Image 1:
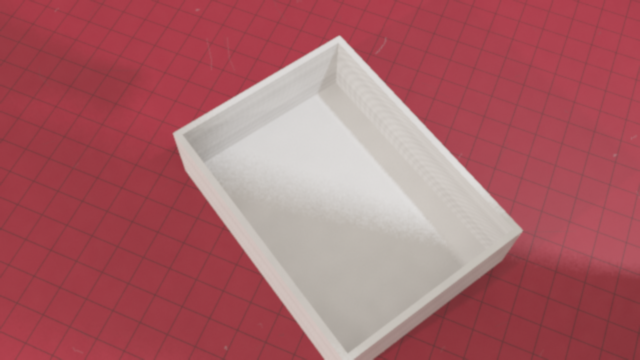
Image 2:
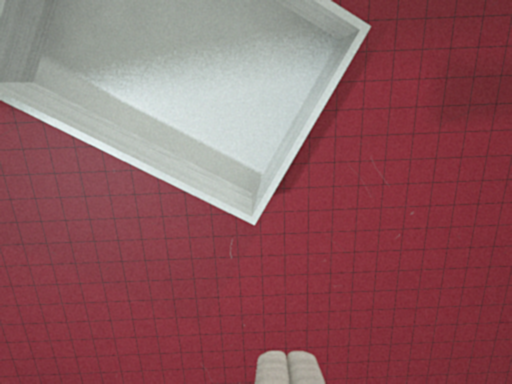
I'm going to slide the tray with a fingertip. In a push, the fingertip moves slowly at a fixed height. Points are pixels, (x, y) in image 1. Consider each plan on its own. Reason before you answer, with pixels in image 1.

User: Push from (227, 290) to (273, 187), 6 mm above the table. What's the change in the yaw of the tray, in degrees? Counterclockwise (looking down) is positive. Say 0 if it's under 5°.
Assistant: Center of mass: (340, 203)
Looking along the push, its line passes 46 mm left of the center of mass.
Pushing on the left turns it clockwise.
Answer: -24

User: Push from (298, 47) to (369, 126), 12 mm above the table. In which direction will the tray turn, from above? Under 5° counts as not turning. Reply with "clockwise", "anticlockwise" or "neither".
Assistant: Center of mass: (340, 203)
Looking along the push, its line passes 52 mm left of the center of mass.
Pushing on the left turns it clockwise.
Answer: clockwise

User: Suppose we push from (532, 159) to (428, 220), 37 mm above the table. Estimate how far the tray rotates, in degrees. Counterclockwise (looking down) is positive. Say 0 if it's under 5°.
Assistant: Center of mass: (340, 203)
Looking along the push, its line passes 44 mm left of the center of mass.
Pushing on the left turns it clockwise.
Answer: -14

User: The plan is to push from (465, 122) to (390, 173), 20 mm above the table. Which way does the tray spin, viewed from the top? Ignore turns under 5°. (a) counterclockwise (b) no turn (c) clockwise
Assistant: Center of mass: (340, 203)
Looking along the push, its line passes 3 mm left of the center of mass.
That leaves almost no lever to turn it.
Answer: b

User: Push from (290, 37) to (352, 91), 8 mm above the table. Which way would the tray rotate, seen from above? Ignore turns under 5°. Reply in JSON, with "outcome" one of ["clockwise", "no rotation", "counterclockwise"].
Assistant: Center of mass: (340, 203)
Looking along the push, its line passes 69 mm left of the center of mass.
Pushing on the left turns it clockwise.
Answer: {"outcome": "clockwise"}

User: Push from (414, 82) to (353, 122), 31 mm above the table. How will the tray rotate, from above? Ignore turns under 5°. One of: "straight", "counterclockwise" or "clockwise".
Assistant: Center of mass: (340, 203)
Looking along the push, its line passes 35 mm right of the center of mass.
Pushing on the right turns it counterclockwise.
Answer: counterclockwise

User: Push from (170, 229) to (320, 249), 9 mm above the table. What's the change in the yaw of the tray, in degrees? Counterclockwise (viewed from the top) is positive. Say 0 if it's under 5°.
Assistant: Center of mass: (340, 203)
Looking along the push, its line passes 30 mm right of the center of mass.
Pushing on the right turns it counterclockwise.
Answer: 21

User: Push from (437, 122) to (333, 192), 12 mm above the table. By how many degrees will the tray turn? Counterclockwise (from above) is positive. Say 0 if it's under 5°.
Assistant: Center of mass: (340, 203)
Looking along the push, its line passes 11 mm right of the center of mass.
Pushing on the right turns it counterclockwise.
Answer: 17
